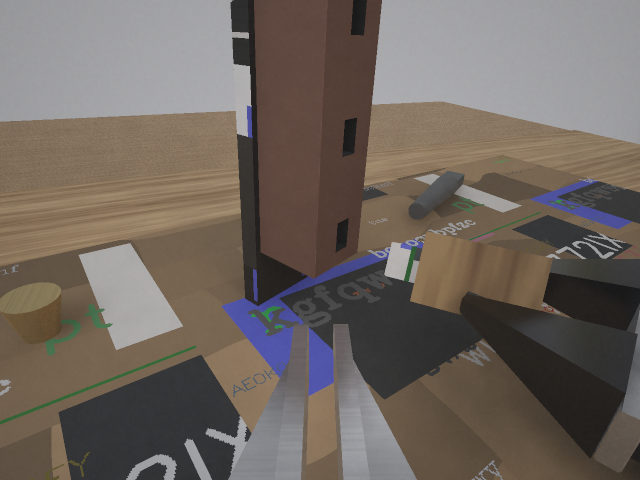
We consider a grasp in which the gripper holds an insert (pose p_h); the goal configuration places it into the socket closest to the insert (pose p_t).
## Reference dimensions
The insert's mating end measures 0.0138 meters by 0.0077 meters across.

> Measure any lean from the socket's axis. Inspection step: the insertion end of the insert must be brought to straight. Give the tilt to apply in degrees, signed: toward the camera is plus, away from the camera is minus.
-16°

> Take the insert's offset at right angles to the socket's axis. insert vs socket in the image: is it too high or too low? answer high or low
low

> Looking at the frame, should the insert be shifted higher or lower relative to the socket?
Higher

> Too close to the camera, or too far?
Too far.

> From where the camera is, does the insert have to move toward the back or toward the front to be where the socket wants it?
front

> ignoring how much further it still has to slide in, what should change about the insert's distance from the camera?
make it closer

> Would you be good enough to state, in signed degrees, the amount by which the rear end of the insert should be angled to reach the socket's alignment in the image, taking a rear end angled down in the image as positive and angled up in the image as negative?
+9°
